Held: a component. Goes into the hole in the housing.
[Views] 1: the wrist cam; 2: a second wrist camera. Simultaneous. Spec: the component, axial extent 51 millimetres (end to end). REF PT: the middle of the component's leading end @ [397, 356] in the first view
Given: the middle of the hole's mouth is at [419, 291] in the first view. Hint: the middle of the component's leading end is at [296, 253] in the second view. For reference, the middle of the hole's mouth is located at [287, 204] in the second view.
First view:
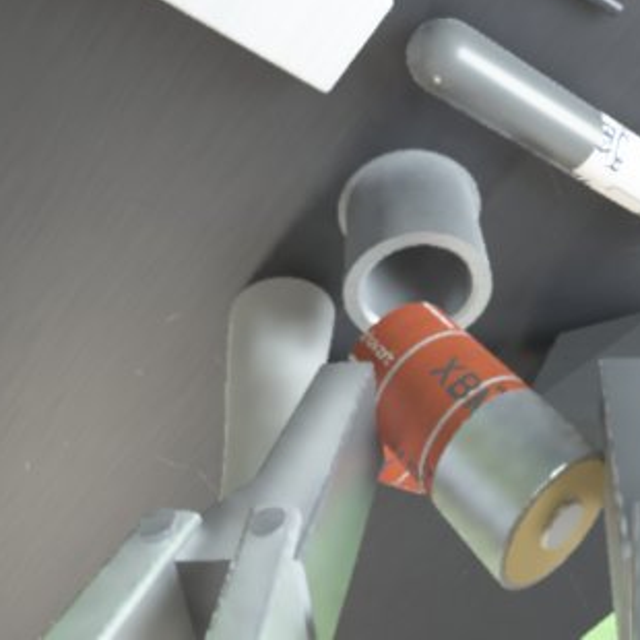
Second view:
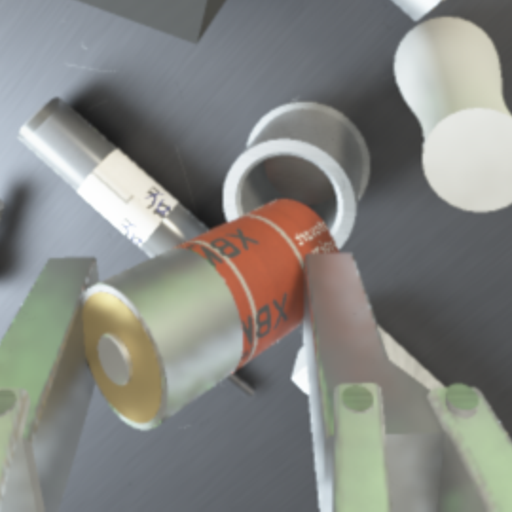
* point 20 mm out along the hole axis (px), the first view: [426, 352]
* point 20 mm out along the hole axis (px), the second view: [273, 236]
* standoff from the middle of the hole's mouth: 22 mm
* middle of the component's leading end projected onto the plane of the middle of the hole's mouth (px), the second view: [310, 215]
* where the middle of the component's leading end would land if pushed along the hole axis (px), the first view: [393, 287]

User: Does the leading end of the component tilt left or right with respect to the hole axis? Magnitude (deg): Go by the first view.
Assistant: 29.6 deg left

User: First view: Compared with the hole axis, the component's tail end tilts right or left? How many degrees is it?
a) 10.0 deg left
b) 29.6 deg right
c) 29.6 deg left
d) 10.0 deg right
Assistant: b

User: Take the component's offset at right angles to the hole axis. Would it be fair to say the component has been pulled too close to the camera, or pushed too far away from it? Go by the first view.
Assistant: pulled

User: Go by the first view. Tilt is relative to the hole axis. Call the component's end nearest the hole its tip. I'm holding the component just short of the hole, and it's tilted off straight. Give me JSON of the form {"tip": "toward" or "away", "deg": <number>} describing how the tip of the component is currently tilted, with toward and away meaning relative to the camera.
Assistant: {"tip": "away", "deg": 2.8}

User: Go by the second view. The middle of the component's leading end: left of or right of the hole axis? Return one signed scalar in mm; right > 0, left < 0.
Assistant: 7
